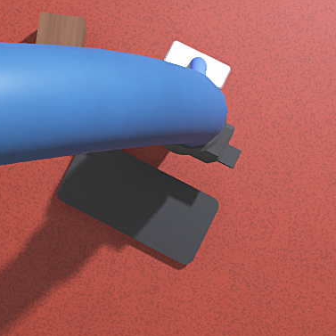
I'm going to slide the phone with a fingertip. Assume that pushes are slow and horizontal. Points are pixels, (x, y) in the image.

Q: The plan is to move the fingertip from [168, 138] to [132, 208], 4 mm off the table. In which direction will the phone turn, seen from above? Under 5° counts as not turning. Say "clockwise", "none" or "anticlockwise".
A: none
